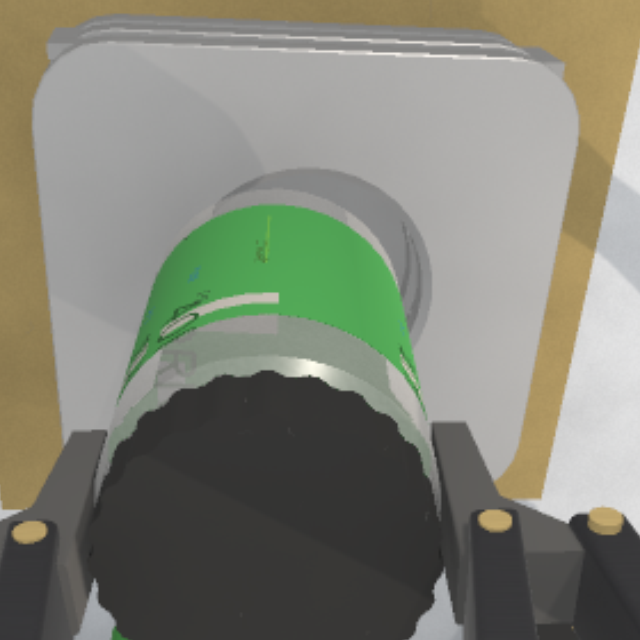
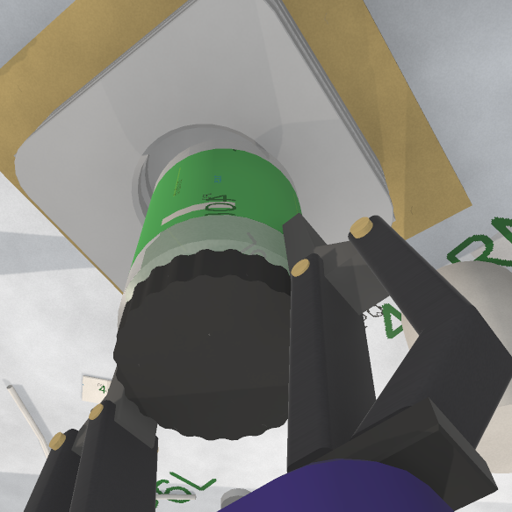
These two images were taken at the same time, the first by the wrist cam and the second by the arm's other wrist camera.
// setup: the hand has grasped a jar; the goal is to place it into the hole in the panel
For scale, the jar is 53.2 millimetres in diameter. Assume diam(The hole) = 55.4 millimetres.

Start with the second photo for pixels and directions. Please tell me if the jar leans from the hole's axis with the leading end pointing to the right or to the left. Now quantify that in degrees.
Left, 4 deg

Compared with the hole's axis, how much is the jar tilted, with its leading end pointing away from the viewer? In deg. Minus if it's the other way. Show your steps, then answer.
Leading end at (225, 209)
50 mm back along its center line: (223, 279)
If it were straight, that would be at (210, 288)
The difference has a component of 10.7 px toward the viewer
At about 2.76 px/mm, that's 10.7 / 2.76 = 3.9 mm
Its back end leans asin(3.9 / 50) = 4° that way, so its leading end points away from the viewer
Answer: 4

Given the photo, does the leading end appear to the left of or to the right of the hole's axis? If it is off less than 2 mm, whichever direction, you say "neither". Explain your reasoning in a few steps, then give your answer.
Leading end at (225, 209), hole at (208, 200)
Gap along the axis ≈ 11.2 mm
Pushed straight in, it lands at (228, 195)
Its miss has a component of 18.1 px to the right
Scale that way ≈ 2.64 px/mm
Offset = 18.1 / 2.64 = 6.9 mm
Answer: Right

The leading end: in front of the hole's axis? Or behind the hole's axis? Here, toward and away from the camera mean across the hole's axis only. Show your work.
The second photo: leading end at (225, 209), hole at (208, 200)
The first photo: leading end at (277, 307), hole at (304, 298)
Let g be the gap along the axis, d the offset away from the second photo's camera, and s the offset to the right in the second photo
s ≈ 6.9 mm
In the second photo it looks 1.6 mm out along the axis: 0.46 g + 0.89 d - 0.03 s = 1.6
In the first photo it looks 0.3 mm out along the axis: 0.41 g - 0.38 d - 0.83 s = 0.3
Solving: g = 11.2 mm, d = -3.8 mm
Answer: In front
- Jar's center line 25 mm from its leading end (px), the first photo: (274, 359)
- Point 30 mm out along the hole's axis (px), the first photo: (320, 357)
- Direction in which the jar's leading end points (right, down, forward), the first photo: [-0.02, -0.56, 0.83]
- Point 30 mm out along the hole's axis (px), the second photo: (198, 240)
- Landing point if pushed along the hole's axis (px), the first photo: (272, 287)
